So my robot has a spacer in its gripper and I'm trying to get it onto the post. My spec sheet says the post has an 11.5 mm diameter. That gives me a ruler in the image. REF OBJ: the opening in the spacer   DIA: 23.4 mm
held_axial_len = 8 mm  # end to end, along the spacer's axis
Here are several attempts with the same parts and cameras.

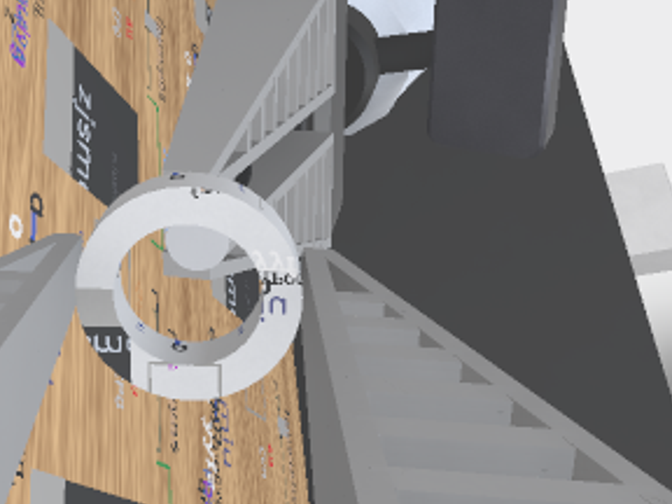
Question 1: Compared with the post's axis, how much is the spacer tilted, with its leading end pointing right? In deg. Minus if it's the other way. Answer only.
0.0
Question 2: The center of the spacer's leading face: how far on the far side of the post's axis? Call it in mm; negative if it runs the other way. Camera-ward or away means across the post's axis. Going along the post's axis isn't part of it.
0.0
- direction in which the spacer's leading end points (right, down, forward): [0.09, -0.21, 0.97]

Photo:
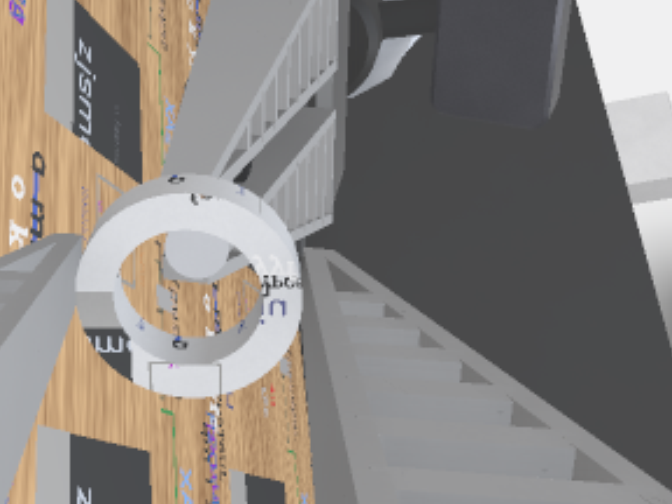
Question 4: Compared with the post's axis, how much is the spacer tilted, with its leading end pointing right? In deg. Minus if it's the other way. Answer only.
-0.3
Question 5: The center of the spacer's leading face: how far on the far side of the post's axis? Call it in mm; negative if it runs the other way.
-2.4
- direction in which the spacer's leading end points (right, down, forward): [0.09, -0.29, 0.95]

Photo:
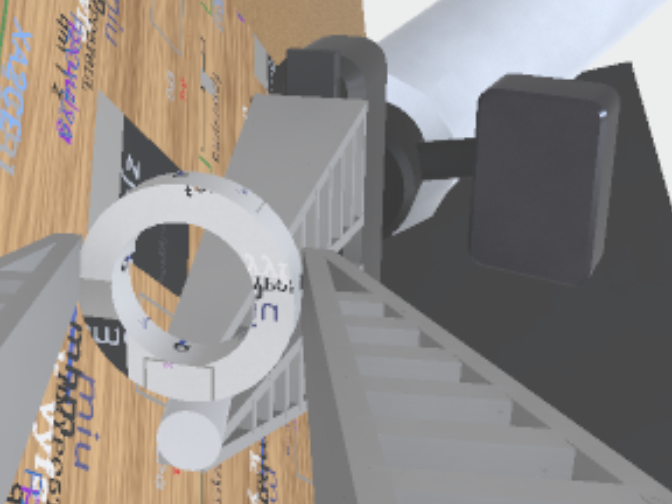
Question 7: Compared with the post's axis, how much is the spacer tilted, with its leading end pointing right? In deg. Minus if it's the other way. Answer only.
8.0
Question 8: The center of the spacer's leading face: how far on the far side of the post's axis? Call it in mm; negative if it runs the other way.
-32.2
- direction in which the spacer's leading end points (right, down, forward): [0.31, -0.18, 0.94]
